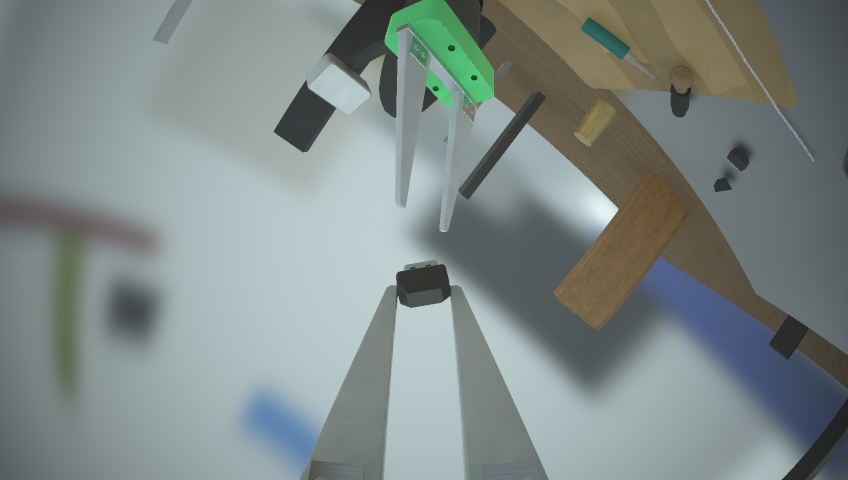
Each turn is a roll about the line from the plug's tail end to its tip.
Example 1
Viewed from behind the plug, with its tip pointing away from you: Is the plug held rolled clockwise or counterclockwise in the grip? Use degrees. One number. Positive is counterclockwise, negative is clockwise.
+9
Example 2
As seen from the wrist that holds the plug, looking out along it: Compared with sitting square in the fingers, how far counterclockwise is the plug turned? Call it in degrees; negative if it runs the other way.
+9
